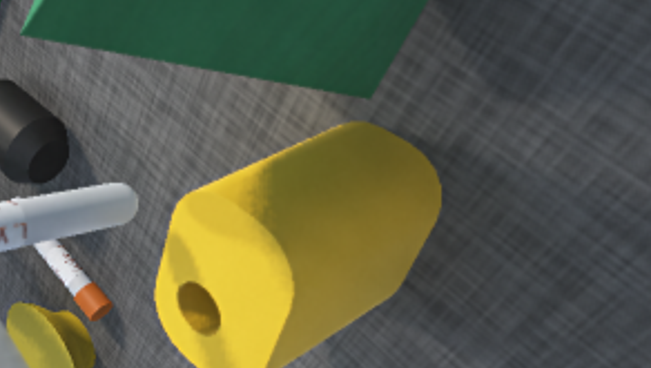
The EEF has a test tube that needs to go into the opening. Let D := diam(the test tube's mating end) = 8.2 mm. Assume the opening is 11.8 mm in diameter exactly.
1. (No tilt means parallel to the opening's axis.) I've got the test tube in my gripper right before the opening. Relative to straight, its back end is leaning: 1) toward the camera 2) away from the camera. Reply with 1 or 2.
1

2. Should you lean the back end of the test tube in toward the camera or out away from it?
away

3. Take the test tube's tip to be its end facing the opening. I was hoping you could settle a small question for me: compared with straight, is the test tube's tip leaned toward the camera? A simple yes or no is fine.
No

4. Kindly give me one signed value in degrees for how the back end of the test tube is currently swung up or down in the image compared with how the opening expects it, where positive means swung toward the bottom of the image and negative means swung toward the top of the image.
-8.5°

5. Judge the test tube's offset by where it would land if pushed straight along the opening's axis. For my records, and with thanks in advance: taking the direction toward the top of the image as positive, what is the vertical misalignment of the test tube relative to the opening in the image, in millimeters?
+25.1 mm

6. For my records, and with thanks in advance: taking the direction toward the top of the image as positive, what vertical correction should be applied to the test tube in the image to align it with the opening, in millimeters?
-25.1 mm

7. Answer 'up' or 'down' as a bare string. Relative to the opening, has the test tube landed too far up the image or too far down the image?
up
